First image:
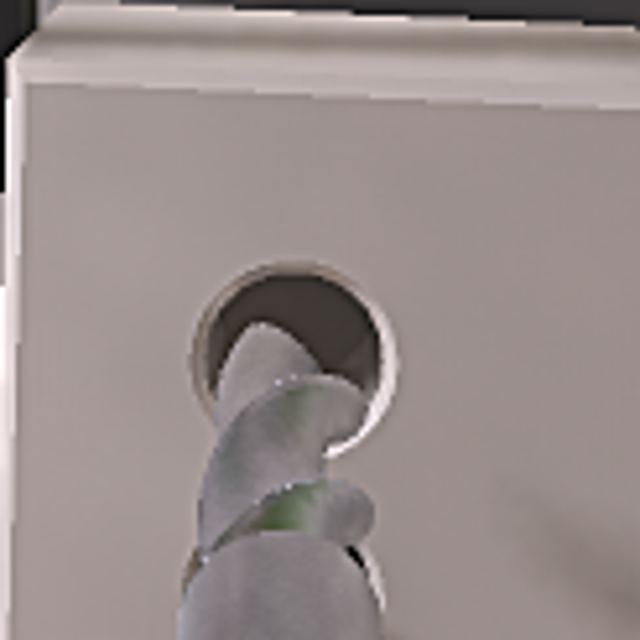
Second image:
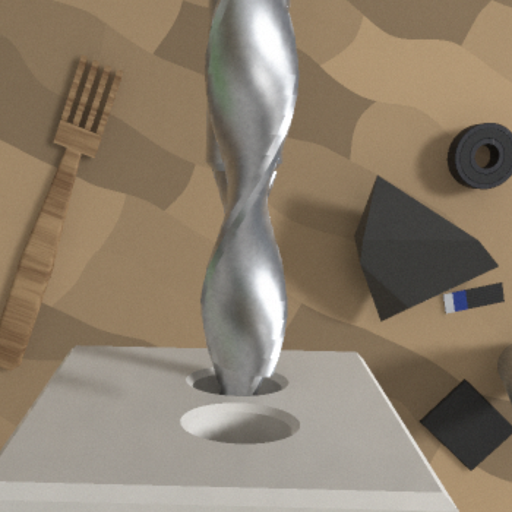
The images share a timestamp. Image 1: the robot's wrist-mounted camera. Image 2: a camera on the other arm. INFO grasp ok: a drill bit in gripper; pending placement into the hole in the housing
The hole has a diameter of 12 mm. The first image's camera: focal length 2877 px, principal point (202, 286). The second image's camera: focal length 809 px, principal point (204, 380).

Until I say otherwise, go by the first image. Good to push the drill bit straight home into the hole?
Yes. It's lined up and straight, so guide it straight in.
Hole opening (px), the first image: (293, 363)
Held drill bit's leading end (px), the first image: (292, 385)
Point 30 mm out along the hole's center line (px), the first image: (288, 478)
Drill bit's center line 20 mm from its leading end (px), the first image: (288, 463)
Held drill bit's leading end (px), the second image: (241, 366)
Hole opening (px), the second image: (240, 422)
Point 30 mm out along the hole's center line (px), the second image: (249, 149)
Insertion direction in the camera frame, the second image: [-0.02, 0.96, 0.29]
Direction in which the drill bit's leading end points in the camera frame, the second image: [-0.02, 0.96, 0.29]
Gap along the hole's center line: 0.007 m
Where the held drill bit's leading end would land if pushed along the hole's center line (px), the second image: (240, 422)
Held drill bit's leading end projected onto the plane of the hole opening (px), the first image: (293, 363)
